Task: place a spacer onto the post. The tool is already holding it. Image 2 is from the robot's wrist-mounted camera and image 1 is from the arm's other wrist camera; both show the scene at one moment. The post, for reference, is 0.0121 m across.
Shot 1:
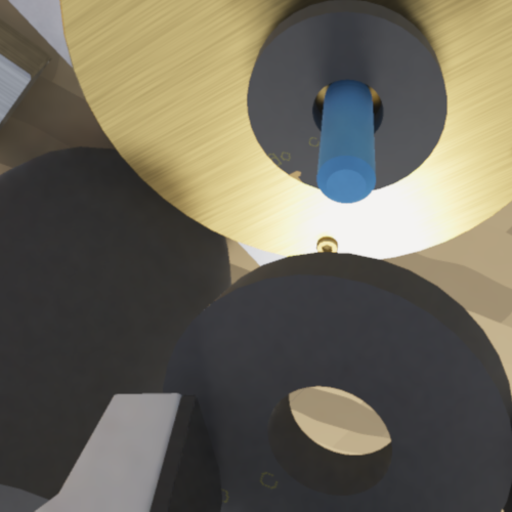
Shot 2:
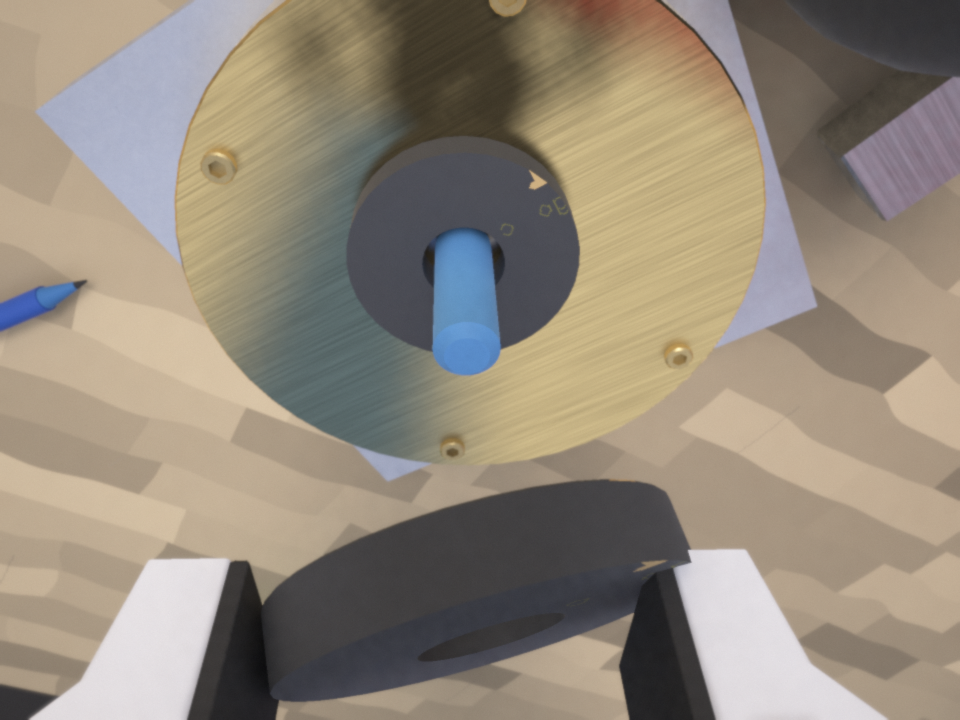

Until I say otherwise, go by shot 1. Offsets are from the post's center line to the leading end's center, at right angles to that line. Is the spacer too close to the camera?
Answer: No.
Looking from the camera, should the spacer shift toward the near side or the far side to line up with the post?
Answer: Near side
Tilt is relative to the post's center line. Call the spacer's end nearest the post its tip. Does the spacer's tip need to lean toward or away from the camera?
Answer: It needs to lean toward the camera.
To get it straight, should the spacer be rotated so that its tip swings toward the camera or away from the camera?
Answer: Toward the camera
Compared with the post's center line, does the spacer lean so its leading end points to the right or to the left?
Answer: right
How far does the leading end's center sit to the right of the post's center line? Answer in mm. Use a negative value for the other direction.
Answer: 0.6
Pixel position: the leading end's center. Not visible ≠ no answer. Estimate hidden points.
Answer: (345, 405)
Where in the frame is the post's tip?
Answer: (346, 186)
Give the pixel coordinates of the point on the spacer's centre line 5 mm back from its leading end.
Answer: (335, 426)
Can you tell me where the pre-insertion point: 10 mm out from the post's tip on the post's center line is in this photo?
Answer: (345, 216)
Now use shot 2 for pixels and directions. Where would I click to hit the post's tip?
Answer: (467, 356)
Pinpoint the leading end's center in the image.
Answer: (473, 565)
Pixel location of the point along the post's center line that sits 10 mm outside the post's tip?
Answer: (468, 394)
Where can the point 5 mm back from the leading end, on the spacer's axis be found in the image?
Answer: (484, 607)
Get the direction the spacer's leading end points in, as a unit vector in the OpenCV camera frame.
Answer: [-0.26, -0.84, 0.47]
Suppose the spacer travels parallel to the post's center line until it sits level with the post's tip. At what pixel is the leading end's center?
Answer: (465, 328)
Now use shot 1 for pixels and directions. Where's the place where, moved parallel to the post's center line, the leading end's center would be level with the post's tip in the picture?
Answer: (348, 209)
